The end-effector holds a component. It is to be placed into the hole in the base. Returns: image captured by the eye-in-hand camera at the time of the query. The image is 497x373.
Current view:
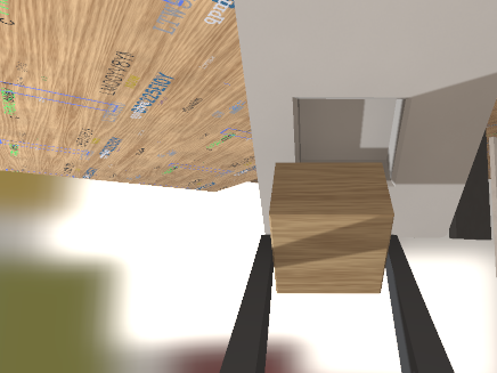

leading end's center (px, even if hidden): (327, 202)
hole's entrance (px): (348, 146)
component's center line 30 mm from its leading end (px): (329, 251)
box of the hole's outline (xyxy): [297, 101, 406, 183]
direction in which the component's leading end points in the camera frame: [0.00, -0.64, 0.76]
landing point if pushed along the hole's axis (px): (326, 168)
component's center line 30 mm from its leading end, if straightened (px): (329, 256)

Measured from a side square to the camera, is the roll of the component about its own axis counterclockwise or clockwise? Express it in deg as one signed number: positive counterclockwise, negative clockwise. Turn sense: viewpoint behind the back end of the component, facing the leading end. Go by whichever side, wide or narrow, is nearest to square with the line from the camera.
-3

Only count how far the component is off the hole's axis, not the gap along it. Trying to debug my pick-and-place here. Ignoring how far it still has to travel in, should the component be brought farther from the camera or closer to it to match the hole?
Closer

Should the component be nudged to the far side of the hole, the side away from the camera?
No

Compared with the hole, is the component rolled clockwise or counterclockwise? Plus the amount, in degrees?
0°

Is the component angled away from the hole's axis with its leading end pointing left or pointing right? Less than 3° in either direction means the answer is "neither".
neither

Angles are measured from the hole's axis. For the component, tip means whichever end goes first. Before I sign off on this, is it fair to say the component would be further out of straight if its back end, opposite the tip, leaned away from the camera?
No

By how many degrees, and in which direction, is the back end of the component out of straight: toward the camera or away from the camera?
5°, toward the camera
